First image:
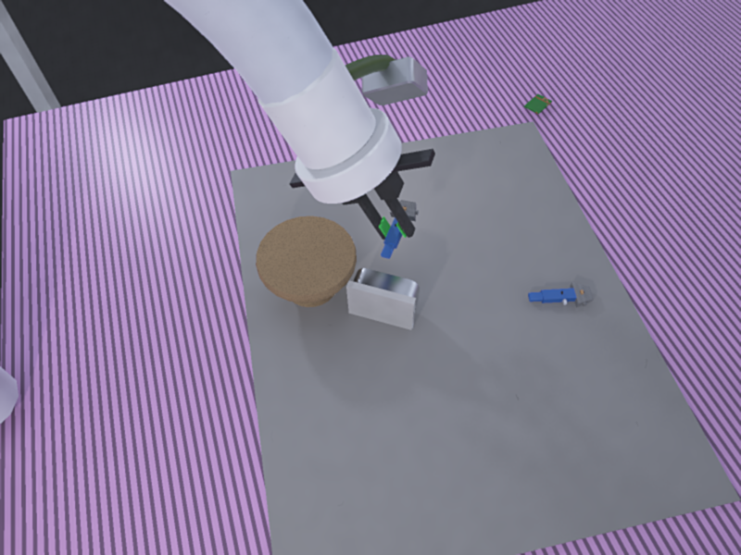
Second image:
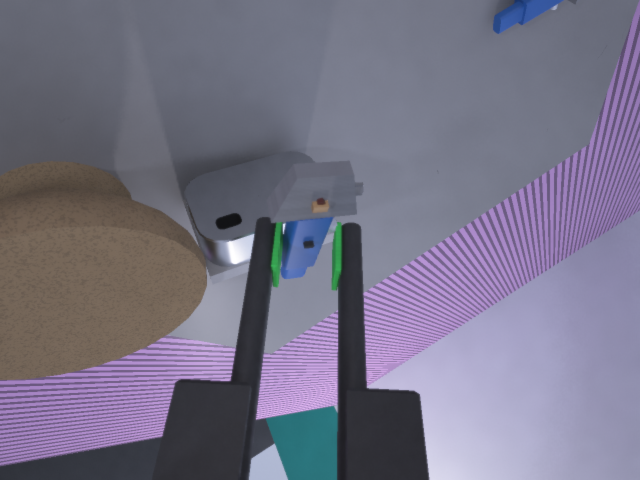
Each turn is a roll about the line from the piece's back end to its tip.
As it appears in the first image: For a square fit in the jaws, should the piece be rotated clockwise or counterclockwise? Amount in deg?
16° counterclockwise
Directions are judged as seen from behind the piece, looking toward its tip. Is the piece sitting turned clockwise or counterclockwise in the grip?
Counterclockwise
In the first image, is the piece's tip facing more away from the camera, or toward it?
Toward
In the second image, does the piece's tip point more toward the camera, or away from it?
Away
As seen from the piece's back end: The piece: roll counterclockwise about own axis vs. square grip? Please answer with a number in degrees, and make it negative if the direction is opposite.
+16
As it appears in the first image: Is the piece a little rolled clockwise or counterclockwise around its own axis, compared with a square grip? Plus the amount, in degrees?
16° clockwise
